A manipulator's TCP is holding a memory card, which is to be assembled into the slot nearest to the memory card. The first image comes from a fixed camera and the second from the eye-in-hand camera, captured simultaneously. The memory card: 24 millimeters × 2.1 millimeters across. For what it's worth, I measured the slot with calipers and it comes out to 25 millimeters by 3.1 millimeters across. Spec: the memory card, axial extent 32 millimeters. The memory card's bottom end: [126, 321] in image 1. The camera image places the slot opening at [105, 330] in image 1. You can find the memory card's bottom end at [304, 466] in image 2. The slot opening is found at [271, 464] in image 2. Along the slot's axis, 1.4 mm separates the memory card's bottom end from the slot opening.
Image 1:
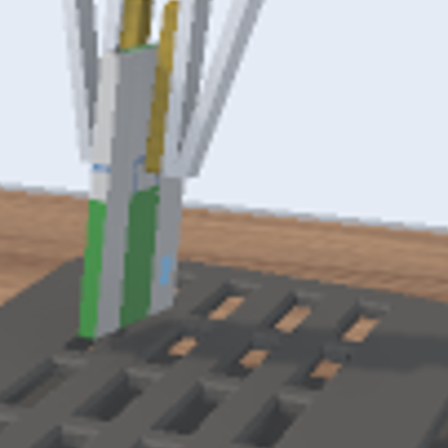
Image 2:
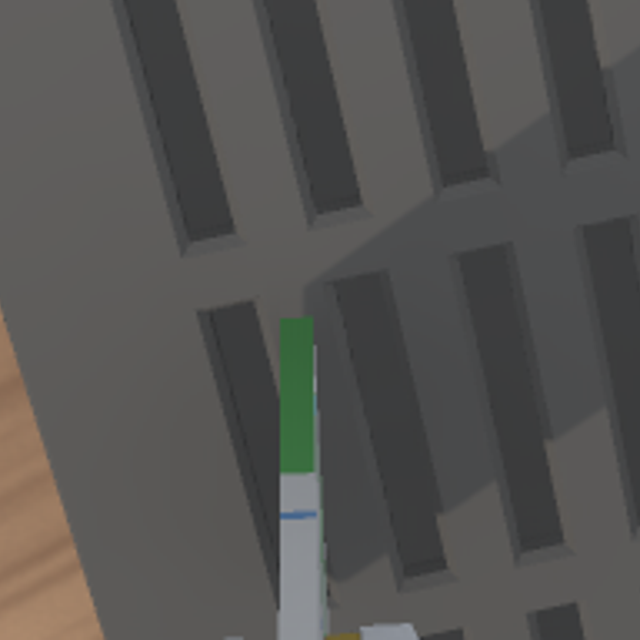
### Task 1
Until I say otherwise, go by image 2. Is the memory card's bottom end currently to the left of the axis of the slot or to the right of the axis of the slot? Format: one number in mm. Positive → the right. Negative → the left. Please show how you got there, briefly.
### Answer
Leading end at [304, 466], slot at [271, 464]
Gap along the axis ≈ 1.4 mm
Pushed straight in, it lands at [303, 453]
Its miss has a component of 32.8 px to the right
Scale that way ≈ 14.82 px/mm
Offset = 32.8 / 14.82 = 2.2 mm
Answer: 2.2
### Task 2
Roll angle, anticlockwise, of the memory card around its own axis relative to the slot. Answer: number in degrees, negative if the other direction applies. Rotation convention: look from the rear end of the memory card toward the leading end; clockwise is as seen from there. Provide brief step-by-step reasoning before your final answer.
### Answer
Across its leading end, its midline runs from [289, 467] to [320, 465]
Matched to the slot, that would run from [289, 469] to [320, 463]
So it's rolled about 9° clockwise
Answer: -9
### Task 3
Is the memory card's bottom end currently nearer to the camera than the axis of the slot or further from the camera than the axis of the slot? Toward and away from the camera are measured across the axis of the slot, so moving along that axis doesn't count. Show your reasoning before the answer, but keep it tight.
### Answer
Image 2: leading end at [304, 466], slot at [271, 464]
Image 1: leading end at [126, 321], slot at [105, 330]
Let g be the gap along the axis, d the offset away from image 2's camera, and s the offset to the right in image 2
s ≈ 2.2 mm
In image 2 it looks 0.3 mm out along the axis: 0.61 g + 0.79 d - 0.01 s = 0.3
In image 1 it looks 1.3 mm out along the axis: 0.98 g - 0.19 d - 0.07 s = 1.3
Solving: g = 1.4 mm, d = -0.6 mm
Answer: nearer
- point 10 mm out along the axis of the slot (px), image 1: [116, 246]
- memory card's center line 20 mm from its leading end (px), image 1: [141, 150]
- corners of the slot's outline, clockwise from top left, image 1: [67, 348], [116, 310], [141, 314], [94, 352]
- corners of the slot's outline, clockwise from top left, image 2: [207, 316], [254, 306], [331, 602], [288, 611]
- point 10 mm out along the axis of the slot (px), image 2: [275, 564]
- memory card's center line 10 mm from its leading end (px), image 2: [305, 569]
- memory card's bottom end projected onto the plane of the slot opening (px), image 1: [125, 333]
